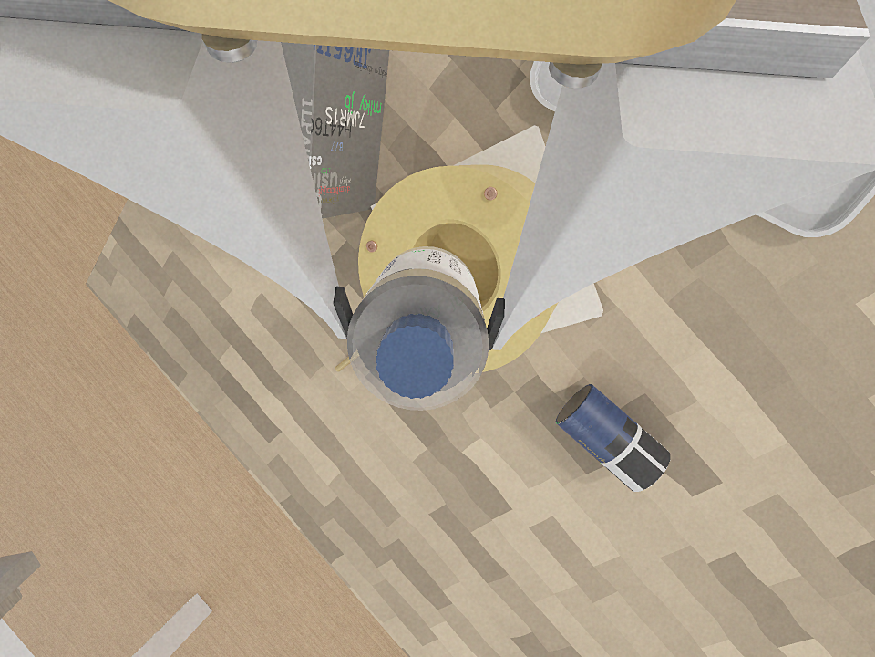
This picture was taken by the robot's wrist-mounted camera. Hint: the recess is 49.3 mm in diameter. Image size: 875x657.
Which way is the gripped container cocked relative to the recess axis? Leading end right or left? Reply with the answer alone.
Left
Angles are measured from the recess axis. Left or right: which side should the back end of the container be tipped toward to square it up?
Left
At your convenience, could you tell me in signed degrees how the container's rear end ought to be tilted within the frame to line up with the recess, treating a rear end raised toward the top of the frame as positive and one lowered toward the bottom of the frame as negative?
-2°
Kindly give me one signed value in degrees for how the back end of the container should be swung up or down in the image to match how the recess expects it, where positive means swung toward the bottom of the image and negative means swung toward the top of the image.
+2°
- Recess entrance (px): [450, 271]
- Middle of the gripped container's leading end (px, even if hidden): [427, 295]
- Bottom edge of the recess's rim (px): [450, 316]
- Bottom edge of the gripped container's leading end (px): [427, 338]
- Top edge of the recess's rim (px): [451, 223]
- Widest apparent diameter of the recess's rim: 95 px
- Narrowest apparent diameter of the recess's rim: 87 px
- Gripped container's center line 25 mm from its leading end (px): [424, 310]
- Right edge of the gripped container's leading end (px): [471, 296]
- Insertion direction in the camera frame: [0.36, -0.31, 0.88]
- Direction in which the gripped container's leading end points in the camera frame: [0.02, -0.29, 0.96]
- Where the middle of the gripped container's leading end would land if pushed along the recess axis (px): [462, 272]
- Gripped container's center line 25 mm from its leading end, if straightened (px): [401, 311]
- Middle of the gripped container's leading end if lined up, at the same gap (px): [413, 294]
